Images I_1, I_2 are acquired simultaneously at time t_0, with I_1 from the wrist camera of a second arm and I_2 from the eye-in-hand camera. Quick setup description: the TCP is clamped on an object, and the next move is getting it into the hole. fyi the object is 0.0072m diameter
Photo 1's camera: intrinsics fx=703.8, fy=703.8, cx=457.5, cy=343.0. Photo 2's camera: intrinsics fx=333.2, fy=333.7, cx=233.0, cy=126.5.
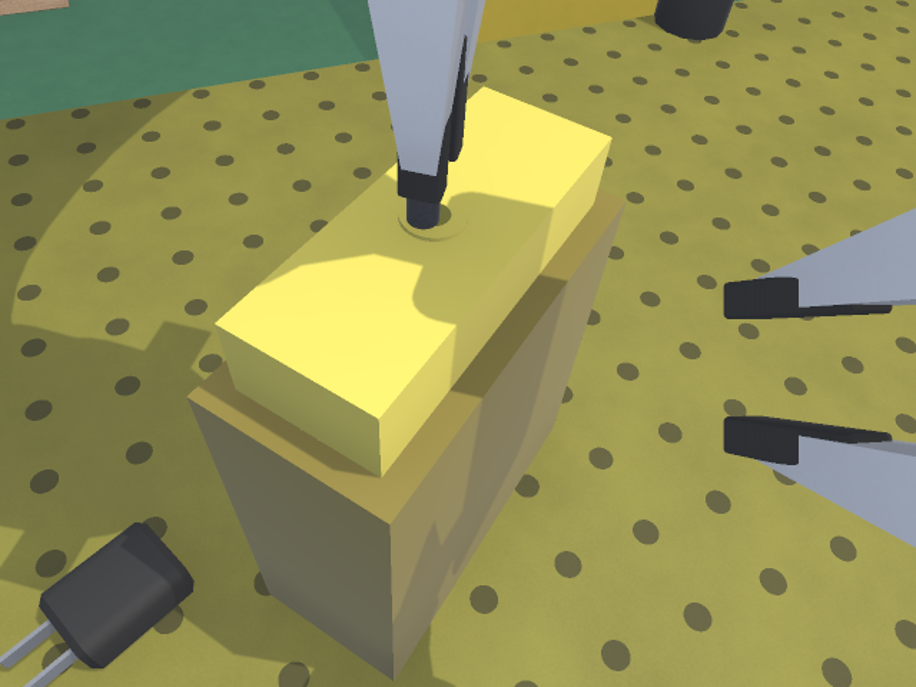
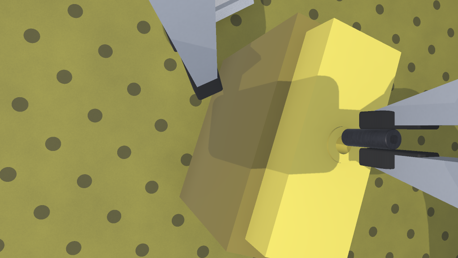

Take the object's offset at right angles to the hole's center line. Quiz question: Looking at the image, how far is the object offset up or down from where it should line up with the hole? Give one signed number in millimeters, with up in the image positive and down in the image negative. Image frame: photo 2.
+3.3 mm

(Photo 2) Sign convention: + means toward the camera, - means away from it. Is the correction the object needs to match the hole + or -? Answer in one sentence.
The correction is +.
